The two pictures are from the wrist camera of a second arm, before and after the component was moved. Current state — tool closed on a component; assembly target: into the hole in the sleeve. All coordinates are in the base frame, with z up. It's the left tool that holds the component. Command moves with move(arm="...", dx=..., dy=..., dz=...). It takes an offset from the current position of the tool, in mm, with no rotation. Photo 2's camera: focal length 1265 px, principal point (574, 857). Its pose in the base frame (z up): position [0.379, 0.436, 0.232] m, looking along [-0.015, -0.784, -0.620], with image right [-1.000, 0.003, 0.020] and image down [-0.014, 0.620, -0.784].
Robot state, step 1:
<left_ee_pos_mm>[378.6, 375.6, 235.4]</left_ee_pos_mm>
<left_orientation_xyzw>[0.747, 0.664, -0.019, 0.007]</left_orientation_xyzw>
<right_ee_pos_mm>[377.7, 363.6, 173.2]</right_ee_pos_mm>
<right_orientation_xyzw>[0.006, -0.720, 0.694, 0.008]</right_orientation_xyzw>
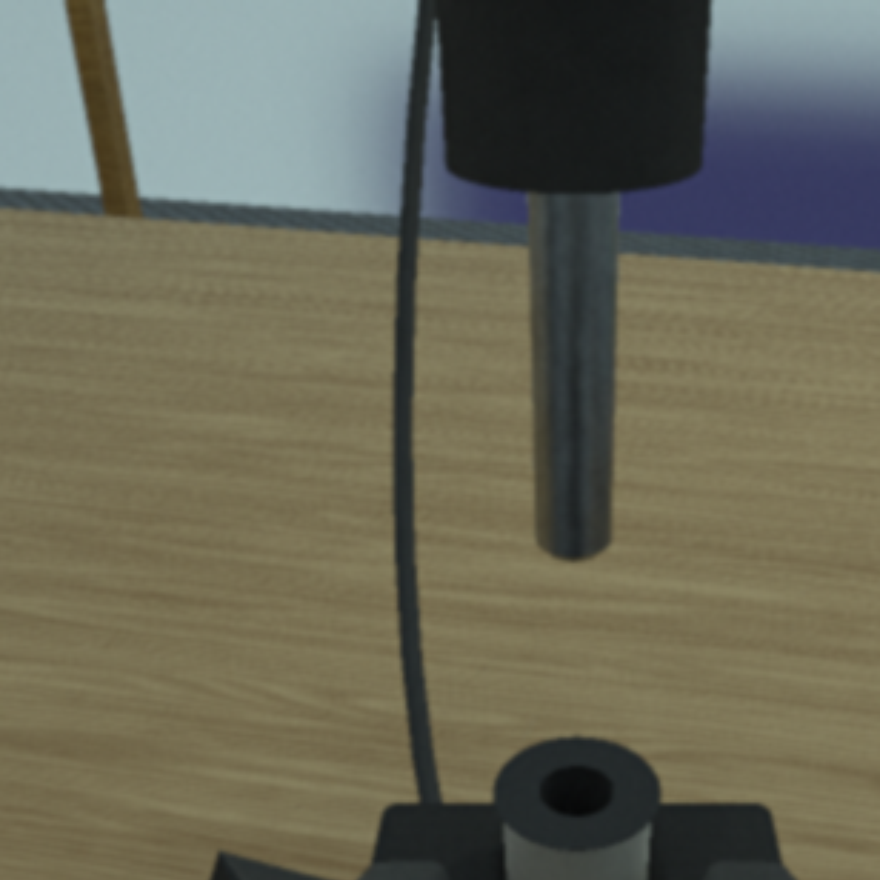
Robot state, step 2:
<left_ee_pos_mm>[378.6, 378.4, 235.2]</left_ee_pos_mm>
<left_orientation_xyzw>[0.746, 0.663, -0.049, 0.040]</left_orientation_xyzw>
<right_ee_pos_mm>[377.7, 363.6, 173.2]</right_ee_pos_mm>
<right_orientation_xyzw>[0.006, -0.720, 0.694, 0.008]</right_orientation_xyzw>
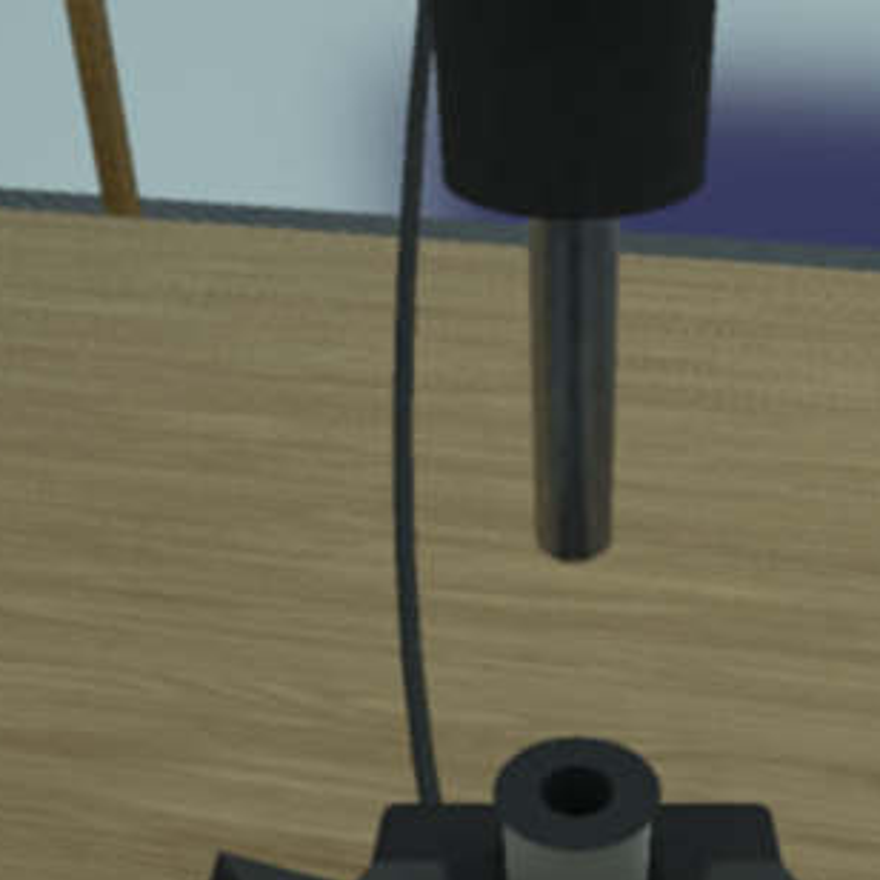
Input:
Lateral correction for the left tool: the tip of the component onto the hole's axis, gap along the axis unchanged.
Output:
move(arm="left", dx=-0.2, dy=-1.0, dz=0.1)
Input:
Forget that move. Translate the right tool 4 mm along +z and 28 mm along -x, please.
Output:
move(arm="right", dx=-28.0, dy=0.0, dz=4.0)
